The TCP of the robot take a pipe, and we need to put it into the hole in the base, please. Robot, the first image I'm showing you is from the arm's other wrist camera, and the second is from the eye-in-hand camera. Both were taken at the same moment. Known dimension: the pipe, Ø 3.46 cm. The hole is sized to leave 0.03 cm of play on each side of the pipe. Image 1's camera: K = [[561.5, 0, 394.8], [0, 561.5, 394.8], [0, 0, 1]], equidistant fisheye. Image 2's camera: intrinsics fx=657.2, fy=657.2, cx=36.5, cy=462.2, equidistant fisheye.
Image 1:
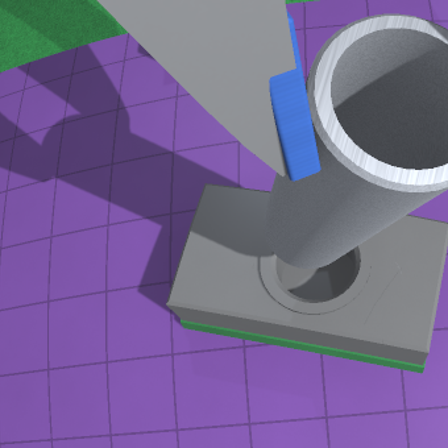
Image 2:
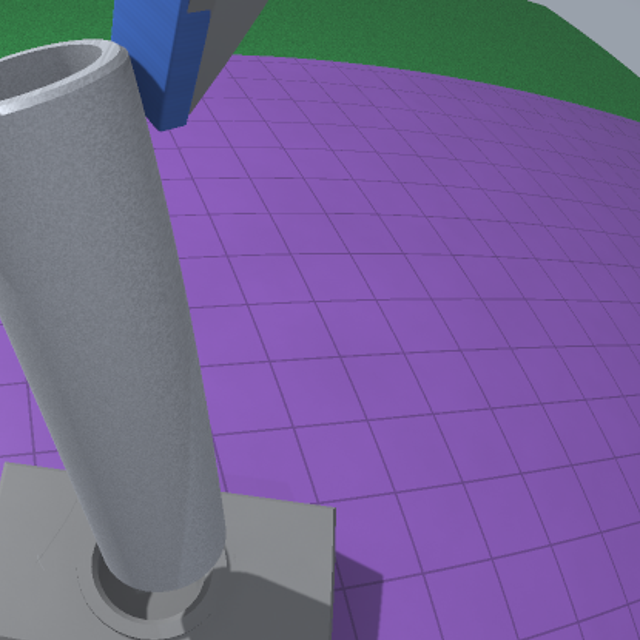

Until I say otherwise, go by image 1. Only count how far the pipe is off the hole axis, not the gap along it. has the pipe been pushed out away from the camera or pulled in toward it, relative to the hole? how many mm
pushed out away from the camera, 1.5 mm
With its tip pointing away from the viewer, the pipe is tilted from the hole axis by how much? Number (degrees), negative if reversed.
18
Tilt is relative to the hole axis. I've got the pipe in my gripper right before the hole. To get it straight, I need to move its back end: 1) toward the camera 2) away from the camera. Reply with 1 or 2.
2
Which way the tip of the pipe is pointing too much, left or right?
It points too much to the left.
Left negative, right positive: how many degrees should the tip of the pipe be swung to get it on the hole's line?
10°
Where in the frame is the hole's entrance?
[315, 260]
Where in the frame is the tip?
[308, 224]
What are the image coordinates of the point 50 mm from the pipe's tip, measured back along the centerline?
[331, 193]
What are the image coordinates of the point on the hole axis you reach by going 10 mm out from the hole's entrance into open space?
[313, 250]
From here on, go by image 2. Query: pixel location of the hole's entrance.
[152, 565]
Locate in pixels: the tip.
[163, 536]
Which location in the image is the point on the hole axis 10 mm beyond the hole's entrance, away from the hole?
[155, 555]
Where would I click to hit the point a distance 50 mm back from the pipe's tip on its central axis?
[126, 408]
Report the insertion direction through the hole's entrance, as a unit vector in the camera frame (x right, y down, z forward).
[0.08, 0.43, 0.90]
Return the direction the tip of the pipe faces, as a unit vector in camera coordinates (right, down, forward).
[0.30, 0.64, 0.71]
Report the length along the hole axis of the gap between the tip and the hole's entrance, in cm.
3.20 cm
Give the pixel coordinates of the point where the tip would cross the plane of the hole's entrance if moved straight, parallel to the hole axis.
[153, 569]
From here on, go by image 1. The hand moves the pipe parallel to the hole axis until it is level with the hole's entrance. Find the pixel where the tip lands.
[315, 257]
